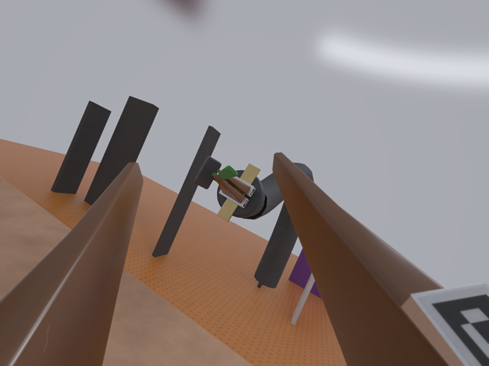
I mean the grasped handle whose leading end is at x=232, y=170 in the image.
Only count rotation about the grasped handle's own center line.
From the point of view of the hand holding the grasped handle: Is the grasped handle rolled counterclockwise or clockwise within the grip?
counterclockwise
